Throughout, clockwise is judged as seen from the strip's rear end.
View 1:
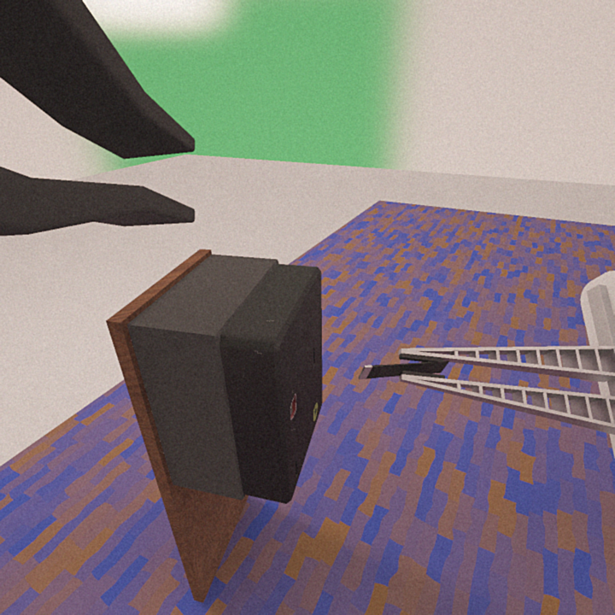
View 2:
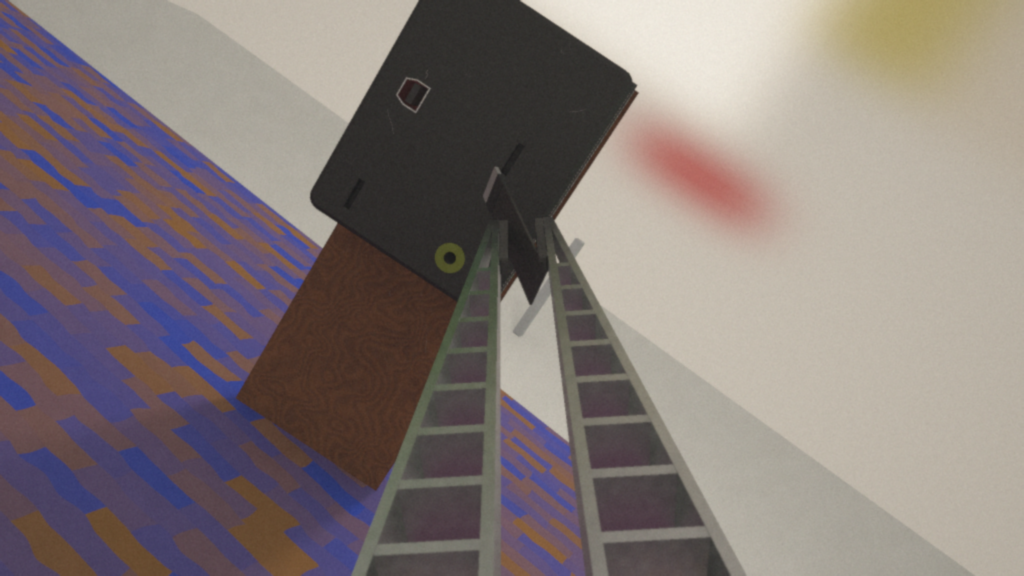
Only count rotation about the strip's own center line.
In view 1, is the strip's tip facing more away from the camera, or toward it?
toward

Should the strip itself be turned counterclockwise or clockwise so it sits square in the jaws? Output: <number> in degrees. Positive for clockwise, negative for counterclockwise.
-25
